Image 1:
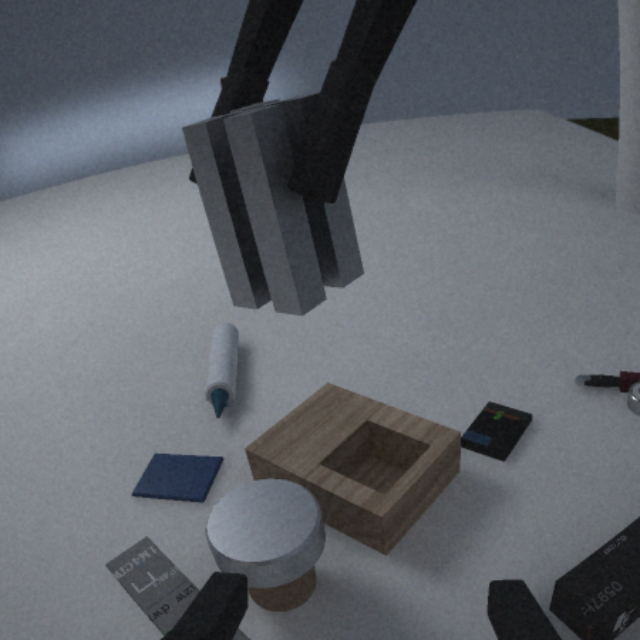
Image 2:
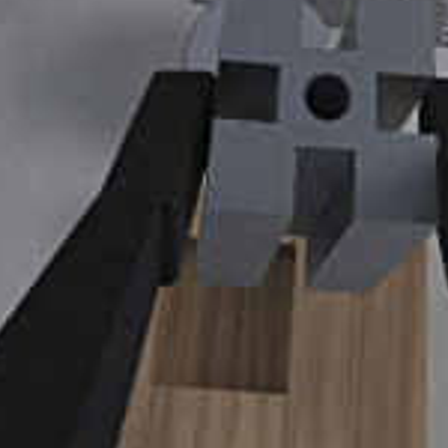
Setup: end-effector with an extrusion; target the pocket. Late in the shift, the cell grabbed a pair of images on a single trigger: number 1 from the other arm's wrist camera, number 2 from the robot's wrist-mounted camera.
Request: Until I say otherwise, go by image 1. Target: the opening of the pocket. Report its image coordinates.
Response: (375, 454)
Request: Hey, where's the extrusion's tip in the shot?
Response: (298, 289)
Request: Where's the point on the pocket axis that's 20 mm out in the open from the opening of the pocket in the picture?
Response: (370, 413)
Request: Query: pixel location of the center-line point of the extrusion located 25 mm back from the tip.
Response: (279, 214)
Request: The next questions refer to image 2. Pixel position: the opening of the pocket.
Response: (225, 311)
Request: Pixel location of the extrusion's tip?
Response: (286, 195)
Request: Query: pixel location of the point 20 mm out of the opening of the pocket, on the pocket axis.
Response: (219, 299)
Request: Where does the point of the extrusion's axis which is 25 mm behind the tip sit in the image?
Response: (301, 160)
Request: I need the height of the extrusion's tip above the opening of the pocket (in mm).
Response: 70.8
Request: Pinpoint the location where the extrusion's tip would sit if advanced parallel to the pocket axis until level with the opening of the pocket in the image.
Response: (291, 263)
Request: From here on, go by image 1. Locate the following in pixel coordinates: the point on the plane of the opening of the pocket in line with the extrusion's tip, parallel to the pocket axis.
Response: (327, 458)
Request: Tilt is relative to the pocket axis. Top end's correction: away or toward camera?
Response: toward
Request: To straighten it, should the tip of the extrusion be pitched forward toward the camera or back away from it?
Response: The tip should be pitched back away from the camera.
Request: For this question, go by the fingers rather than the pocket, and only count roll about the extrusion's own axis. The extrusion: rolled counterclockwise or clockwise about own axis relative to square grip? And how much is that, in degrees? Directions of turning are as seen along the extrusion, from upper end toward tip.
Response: 1° clockwise
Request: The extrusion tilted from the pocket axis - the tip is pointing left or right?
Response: Right
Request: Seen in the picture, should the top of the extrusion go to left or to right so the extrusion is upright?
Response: right
